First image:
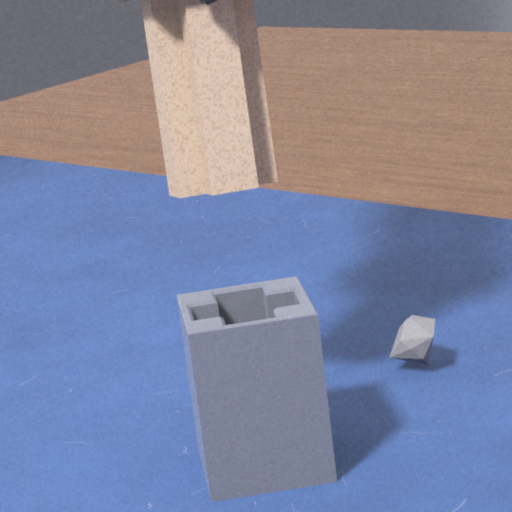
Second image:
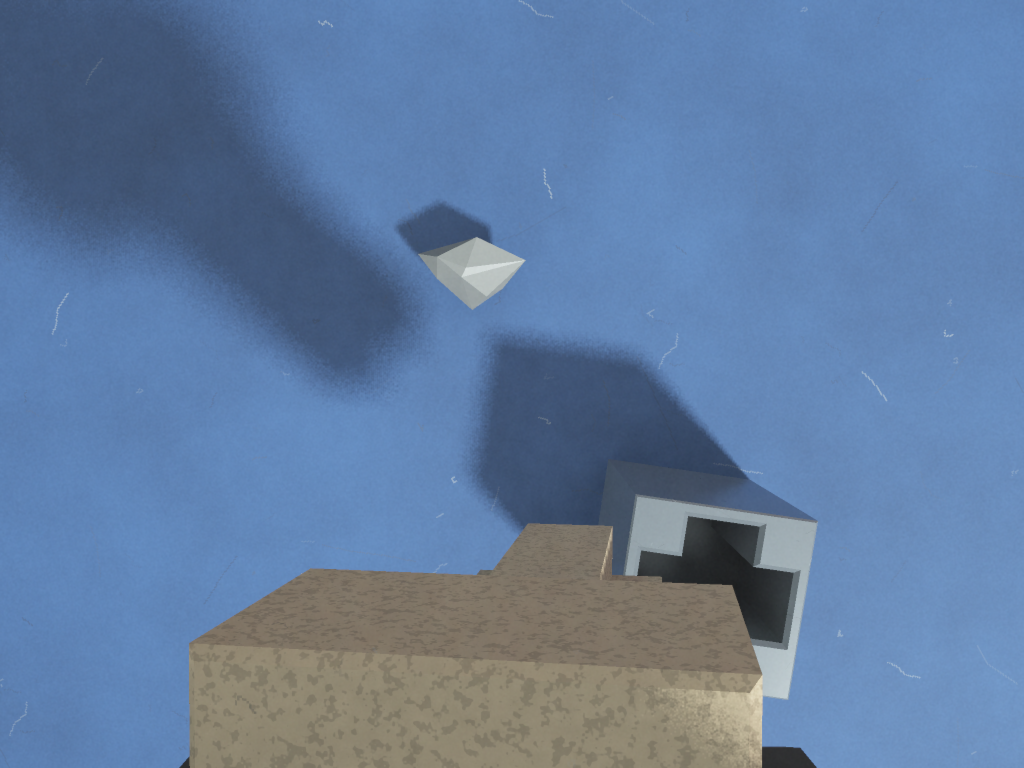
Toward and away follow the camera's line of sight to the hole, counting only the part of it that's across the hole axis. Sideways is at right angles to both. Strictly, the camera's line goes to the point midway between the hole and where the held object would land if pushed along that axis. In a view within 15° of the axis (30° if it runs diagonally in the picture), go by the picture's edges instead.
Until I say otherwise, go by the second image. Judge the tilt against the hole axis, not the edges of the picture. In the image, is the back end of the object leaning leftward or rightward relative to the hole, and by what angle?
Leftward, 7°
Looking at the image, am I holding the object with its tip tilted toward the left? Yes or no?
No
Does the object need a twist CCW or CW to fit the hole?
It needs an 8° twist CW.
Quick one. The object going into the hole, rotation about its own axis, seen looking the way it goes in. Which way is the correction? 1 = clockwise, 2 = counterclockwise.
1
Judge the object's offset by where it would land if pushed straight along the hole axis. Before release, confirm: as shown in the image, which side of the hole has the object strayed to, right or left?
Left
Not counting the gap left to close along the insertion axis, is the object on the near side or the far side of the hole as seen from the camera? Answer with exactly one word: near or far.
near
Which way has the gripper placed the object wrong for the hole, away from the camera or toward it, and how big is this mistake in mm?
Toward the camera, 18.5 mm.
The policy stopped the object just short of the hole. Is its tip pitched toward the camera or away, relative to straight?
Its tip is pitched away from the camera.
